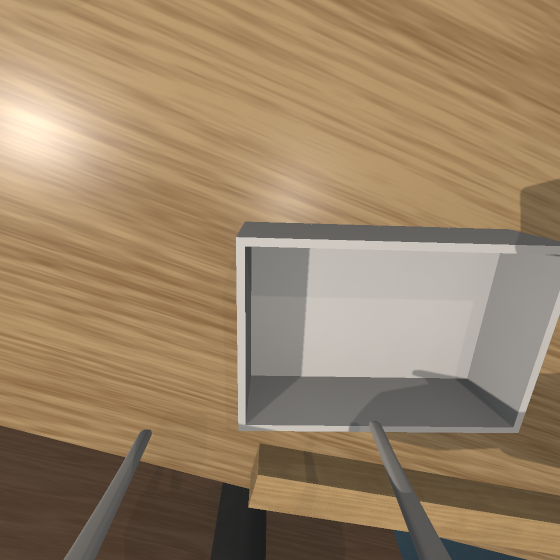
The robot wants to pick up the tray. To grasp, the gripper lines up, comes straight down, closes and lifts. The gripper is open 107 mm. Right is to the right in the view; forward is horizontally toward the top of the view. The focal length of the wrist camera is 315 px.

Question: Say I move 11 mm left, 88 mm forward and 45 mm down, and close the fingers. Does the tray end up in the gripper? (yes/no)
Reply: no

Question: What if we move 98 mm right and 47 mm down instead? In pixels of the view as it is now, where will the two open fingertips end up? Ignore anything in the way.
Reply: [333, 372] and [499, 366]

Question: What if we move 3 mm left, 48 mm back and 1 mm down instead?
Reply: [158, 502] and [355, 494]

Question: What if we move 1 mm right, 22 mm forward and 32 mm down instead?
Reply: [168, 357] and [357, 351]

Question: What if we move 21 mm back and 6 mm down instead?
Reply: [161, 454] and [362, 447]
